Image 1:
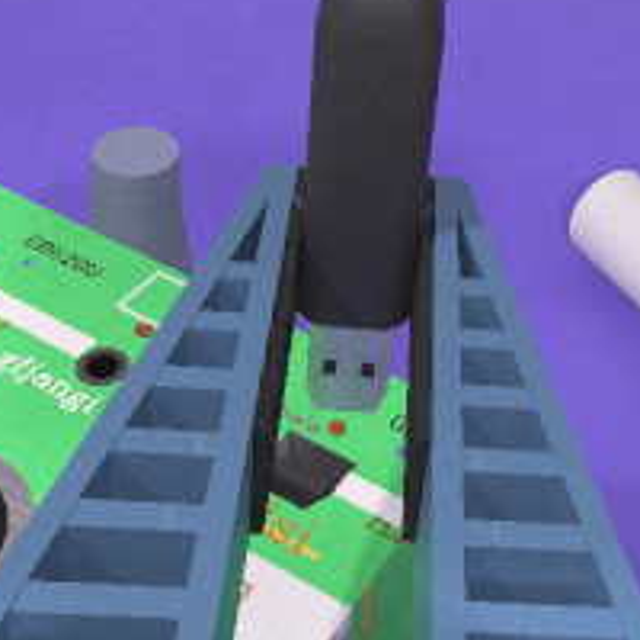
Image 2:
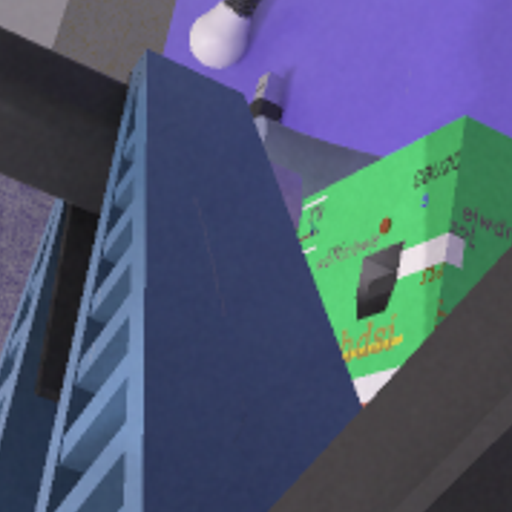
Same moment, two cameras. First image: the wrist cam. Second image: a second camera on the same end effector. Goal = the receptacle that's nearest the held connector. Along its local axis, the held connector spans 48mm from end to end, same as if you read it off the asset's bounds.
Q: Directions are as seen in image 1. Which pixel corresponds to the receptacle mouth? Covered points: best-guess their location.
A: x=301, y=471

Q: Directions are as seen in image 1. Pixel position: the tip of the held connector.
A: x=347, y=384

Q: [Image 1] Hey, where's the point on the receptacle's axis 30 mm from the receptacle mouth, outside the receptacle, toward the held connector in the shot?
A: x=318, y=243

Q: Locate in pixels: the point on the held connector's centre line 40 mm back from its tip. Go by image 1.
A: x=380, y=28

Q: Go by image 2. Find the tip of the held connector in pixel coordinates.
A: x=284, y=224

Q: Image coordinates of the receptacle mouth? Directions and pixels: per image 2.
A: x=377, y=282

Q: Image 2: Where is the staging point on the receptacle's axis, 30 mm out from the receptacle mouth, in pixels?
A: x=140, y=179

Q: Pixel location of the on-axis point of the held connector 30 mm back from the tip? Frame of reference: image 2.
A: x=25, y=110

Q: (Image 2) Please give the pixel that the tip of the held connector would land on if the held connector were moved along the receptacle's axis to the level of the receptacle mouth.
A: x=398, y=274

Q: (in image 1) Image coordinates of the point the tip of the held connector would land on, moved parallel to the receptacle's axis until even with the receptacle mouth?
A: x=336, y=490

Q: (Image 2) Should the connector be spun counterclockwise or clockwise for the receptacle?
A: Clockwise

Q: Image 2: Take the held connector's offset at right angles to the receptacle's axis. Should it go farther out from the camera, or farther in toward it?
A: Farther out from the camera, 4.1 mm.
